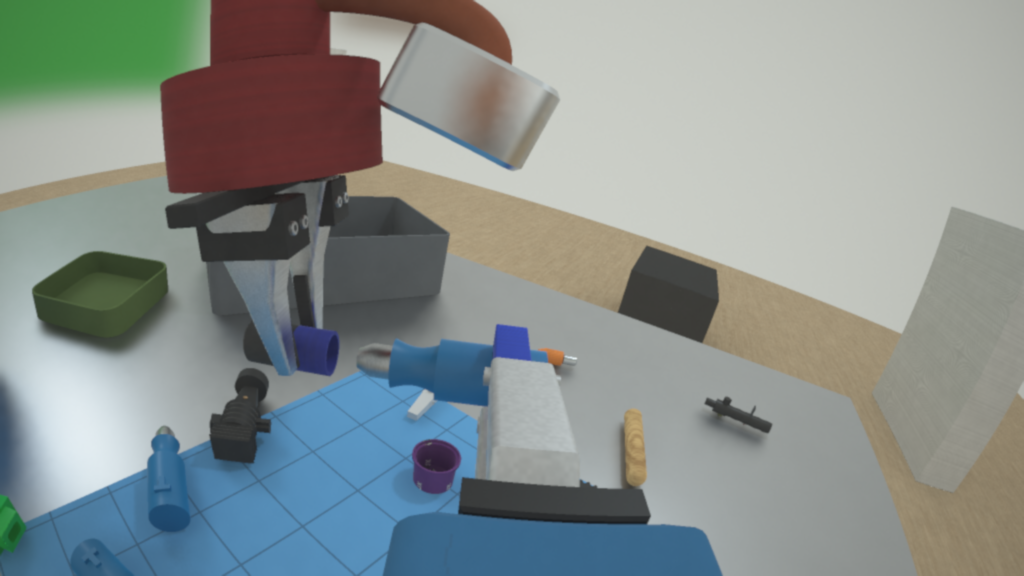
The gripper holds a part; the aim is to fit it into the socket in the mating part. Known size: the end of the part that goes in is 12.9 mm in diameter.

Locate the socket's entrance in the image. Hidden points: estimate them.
(332,353)
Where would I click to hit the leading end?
(359,358)
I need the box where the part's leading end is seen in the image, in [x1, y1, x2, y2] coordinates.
[356, 347, 361, 368]
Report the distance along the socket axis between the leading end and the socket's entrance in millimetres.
10.8 mm
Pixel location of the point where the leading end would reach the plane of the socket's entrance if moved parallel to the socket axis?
(332,353)
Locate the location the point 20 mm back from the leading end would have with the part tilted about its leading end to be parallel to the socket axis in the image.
(410,365)
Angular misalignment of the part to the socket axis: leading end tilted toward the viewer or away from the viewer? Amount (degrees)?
0 degrees
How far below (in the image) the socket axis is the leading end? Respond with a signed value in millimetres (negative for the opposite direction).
0.0
